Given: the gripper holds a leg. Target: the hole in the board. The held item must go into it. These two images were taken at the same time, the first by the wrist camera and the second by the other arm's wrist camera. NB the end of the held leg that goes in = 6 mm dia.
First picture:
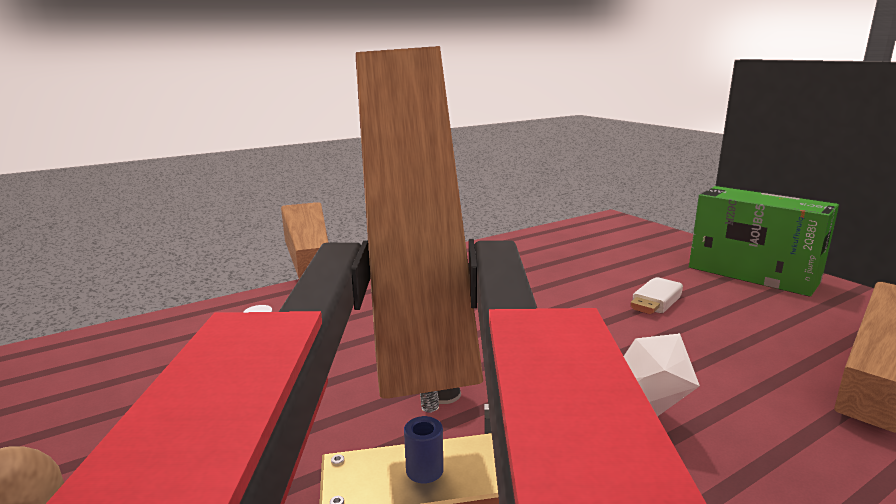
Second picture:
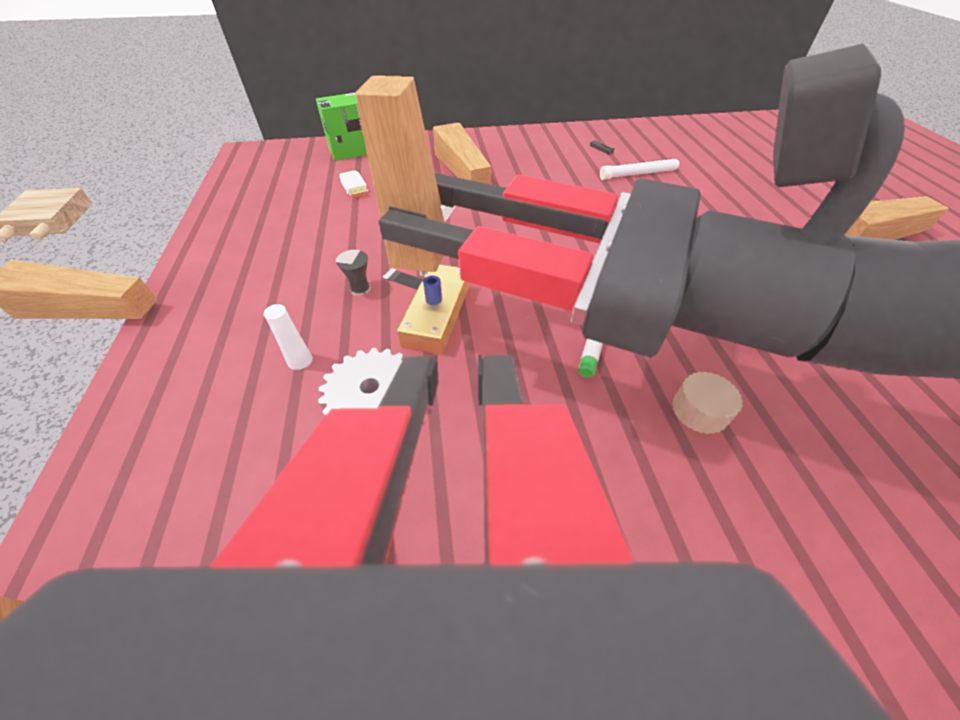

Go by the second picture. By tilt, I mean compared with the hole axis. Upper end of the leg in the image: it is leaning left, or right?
left

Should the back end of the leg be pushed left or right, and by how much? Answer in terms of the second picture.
Right, 4°

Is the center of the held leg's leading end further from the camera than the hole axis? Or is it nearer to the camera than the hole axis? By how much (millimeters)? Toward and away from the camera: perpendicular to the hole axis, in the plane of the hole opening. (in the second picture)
5.4 mm further

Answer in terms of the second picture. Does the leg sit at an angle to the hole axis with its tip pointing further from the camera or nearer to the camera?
further
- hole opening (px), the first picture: [423, 427]
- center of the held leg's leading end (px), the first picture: [430, 407]
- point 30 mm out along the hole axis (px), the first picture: [420, 345]
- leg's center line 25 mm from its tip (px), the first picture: [423, 339]
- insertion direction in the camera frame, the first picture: [0.01, 0.94, 0.34]
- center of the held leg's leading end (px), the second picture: [424, 272]
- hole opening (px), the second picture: [431, 280]
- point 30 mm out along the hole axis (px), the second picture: [427, 242]
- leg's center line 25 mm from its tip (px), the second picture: [417, 242]
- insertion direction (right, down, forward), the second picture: [0.00, 0.64, 0.77]
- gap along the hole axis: 2.6 mm
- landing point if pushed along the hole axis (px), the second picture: [424, 276]
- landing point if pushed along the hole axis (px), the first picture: [430, 414]
